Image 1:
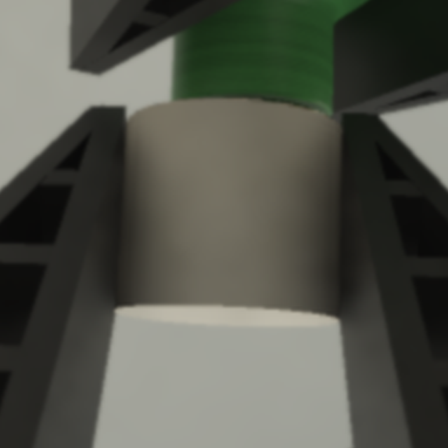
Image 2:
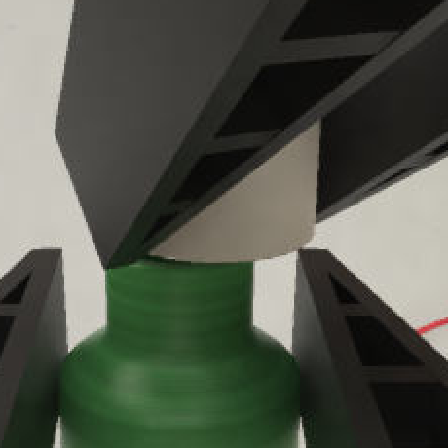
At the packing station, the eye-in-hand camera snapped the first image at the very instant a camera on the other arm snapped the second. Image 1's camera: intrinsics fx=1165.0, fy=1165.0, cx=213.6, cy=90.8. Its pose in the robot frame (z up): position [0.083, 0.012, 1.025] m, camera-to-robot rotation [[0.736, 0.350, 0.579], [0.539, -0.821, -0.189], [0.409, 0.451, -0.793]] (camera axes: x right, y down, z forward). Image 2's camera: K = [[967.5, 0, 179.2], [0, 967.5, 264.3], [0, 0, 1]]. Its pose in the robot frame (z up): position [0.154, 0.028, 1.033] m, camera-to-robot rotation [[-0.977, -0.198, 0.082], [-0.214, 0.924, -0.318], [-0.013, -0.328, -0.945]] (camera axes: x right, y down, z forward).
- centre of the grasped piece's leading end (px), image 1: (234, 125)
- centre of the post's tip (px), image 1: (250, 114)
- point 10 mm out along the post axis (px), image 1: (248, 201)
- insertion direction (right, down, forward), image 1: [0.03, -0.96, 0.27]
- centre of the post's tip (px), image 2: (179, 242)
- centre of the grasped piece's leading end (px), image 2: (214, 230)
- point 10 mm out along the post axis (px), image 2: (179, 163)
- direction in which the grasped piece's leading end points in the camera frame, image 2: [-0.01, 0.94, 0.34]
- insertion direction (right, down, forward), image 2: [0.00, 0.94, 0.34]
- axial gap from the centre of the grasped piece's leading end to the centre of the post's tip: 2.5 mm
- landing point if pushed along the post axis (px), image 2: (214, 250)
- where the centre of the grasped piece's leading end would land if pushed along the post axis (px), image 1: (234, 103)
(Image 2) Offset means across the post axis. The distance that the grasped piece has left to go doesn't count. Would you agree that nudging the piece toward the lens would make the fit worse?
Yes
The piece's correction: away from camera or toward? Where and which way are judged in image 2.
Away from the camera.
